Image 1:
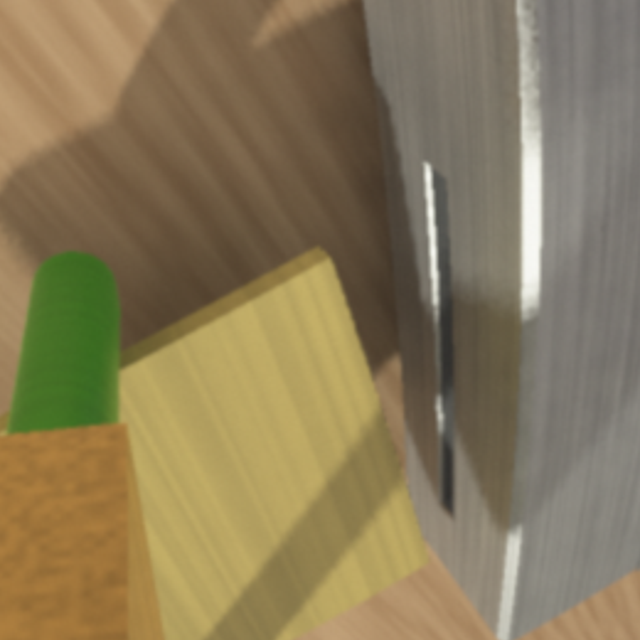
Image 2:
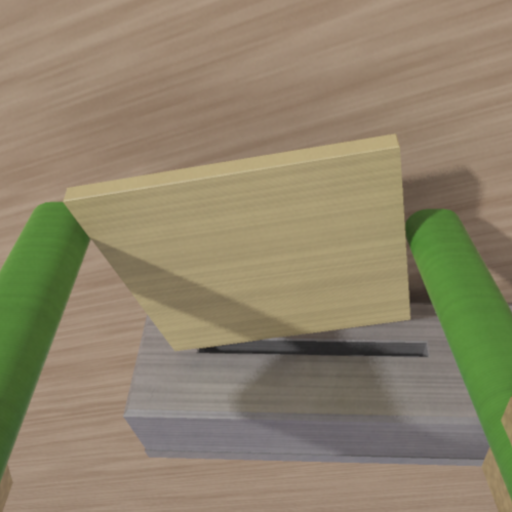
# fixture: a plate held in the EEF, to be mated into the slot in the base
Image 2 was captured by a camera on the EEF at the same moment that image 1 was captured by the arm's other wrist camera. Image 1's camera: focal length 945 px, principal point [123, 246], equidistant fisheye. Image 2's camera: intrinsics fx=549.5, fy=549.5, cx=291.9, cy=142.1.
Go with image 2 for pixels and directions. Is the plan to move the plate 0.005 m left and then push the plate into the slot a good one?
Not yet. That move goes the wrong way. Tilt the plate's back end 8.6 degrees right, pivoting on its leading end. Turn it 4.8 degrees clockwise, as seen from its back end. Move the plate 0.005 m right. Then push it straight in.
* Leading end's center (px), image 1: [385, 426]
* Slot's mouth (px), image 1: [445, 368]
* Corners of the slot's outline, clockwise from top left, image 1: [426, 166], [445, 180], [452, 519], [439, 502]
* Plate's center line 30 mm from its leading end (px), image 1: [182, 538]
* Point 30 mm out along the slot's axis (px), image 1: [235, 460]
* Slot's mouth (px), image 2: [312, 347]
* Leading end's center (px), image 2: [290, 329]
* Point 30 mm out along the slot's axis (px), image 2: [312, 286]
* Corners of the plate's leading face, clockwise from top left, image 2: [176, 339], [407, 307], [410, 319], [175, 351]
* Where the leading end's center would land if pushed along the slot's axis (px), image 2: [291, 346]
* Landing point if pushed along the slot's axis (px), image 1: [445, 398]

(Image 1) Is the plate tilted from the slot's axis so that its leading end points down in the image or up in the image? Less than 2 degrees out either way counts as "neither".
Up

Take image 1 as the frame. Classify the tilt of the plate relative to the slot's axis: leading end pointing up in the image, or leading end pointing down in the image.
Up

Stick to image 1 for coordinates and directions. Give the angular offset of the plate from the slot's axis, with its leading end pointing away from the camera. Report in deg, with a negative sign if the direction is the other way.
-6.4

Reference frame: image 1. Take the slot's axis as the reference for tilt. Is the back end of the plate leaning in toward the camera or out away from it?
away
